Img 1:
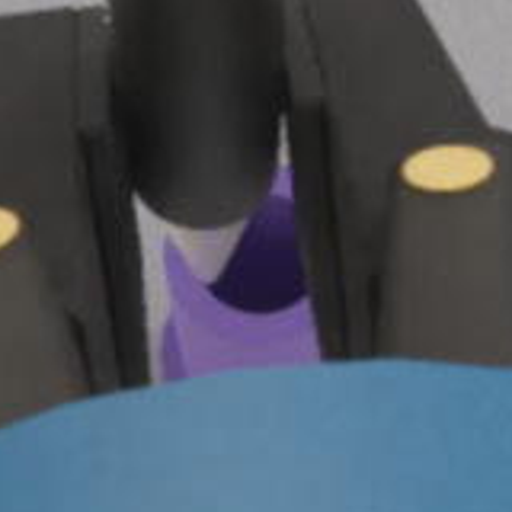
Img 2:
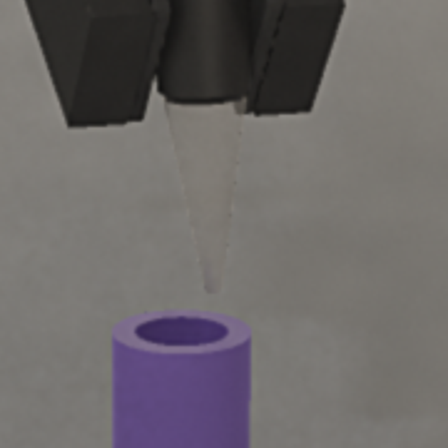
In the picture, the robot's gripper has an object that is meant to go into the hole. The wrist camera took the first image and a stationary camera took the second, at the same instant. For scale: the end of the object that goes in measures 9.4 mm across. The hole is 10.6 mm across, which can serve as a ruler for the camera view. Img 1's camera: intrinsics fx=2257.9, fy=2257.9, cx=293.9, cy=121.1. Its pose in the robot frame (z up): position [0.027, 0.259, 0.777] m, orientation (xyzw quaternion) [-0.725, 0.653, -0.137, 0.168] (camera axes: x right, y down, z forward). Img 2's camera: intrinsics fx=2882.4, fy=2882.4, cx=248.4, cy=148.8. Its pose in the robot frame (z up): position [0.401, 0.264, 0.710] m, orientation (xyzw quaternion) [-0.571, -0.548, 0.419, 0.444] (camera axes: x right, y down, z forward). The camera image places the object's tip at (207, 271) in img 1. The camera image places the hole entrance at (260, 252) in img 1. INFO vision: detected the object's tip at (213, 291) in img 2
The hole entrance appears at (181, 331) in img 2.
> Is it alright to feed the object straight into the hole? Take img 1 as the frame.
Not yet. Swing the object's tail end 2 deg to the left and 2 deg further from the camera, pivoting on its leading end. Move the object 4.4 mm to the right and 2.4 mm further from the camera. Then push it straight in.
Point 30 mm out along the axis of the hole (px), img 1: (245, 91)
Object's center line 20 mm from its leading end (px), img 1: (203, 177)
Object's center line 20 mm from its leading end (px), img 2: (205, 119)
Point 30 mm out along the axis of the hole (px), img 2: (182, 71)
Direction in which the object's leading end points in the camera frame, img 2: [0.04, 0.97, 0.23]
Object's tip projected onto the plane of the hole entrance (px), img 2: (213, 321)
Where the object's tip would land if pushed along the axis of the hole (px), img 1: (209, 287)
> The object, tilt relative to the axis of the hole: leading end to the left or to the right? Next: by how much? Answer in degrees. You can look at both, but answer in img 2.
3 deg right
